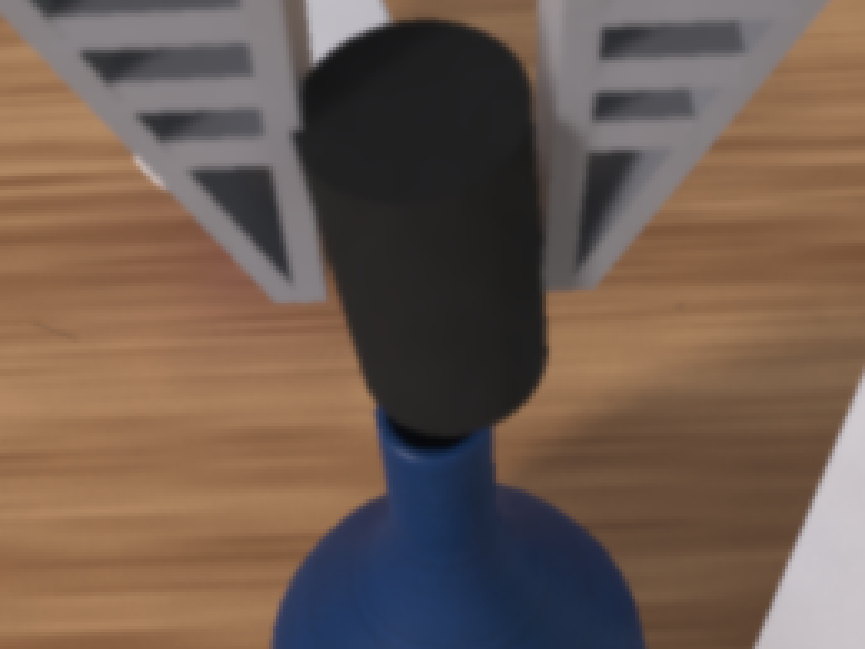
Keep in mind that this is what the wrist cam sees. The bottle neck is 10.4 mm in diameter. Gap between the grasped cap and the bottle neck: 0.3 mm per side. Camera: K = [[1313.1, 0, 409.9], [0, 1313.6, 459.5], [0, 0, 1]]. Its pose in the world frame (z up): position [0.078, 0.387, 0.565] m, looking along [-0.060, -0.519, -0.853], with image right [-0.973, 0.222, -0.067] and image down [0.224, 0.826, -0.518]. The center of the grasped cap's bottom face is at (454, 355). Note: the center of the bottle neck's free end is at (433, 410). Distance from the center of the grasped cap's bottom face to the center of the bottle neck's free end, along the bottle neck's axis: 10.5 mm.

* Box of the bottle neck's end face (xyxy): [374, 361, 493, 460]
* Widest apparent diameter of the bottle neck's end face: 119 px
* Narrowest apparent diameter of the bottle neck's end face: 99 px
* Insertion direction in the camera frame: [0.07, 0.52, 0.85]
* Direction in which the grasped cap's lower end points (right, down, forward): [0.12, 0.47, 0.87]
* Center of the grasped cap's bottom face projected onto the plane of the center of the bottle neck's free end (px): (458, 426)
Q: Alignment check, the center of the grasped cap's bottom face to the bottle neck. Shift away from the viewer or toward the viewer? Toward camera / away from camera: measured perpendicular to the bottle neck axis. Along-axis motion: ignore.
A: Away
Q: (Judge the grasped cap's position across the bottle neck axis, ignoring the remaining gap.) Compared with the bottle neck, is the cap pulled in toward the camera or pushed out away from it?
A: Pulled in
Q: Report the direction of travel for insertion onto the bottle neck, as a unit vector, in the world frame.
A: [0.00, 0.00, -1.00]
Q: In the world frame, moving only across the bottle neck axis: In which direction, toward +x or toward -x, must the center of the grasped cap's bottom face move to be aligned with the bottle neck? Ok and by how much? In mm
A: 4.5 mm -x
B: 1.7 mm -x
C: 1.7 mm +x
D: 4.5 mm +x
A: C
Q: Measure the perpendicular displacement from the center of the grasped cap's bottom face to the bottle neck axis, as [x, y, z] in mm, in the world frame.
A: [1.7, -2.2, 0.0]
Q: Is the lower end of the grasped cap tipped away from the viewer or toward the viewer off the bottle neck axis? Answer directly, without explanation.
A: Away
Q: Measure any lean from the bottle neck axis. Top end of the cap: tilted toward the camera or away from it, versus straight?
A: Toward
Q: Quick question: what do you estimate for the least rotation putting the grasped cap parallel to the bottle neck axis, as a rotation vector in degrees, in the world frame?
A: [2, -4, 0]
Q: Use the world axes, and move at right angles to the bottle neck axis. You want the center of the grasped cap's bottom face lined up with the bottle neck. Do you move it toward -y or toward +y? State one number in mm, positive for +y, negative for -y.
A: -2.2
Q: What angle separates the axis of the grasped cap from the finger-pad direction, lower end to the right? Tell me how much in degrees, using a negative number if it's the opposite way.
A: +5
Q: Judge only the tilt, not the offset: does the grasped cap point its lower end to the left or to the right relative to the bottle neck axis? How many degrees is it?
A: 3° right
